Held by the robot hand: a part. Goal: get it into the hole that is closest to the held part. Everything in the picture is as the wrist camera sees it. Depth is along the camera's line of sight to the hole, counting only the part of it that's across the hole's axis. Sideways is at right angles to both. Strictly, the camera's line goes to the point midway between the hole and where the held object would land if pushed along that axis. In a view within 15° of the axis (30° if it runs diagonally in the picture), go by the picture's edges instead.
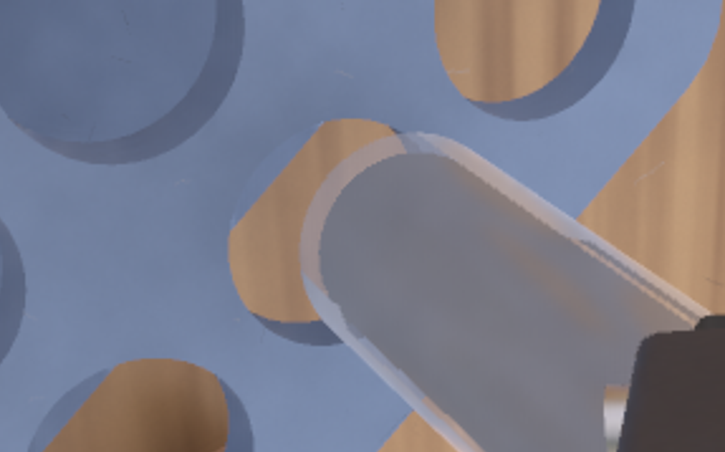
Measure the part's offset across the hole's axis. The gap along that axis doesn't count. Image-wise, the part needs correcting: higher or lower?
Lower
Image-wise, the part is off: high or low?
High
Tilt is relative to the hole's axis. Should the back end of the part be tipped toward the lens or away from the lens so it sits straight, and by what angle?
Away from the lens, 7°
